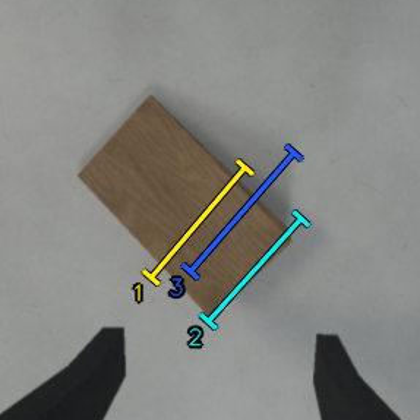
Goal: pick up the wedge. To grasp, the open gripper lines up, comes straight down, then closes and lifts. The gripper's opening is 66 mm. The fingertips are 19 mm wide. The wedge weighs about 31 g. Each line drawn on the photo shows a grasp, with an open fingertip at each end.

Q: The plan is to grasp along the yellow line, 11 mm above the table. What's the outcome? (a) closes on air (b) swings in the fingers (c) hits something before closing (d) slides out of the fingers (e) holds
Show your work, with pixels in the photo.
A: Open fingertips: (151, 277) and (245, 167)
Way in: clear.
The fingers overlap it by 6 mm from their tips.
Width at the pads: 50 mm
Once gripped, the pads press on it head-on.
Weight: about 31 g
Center of mass: (200, 221), 1 mm horizontally from the middle of where it's gripped
The pads can hold that.
Answer: e
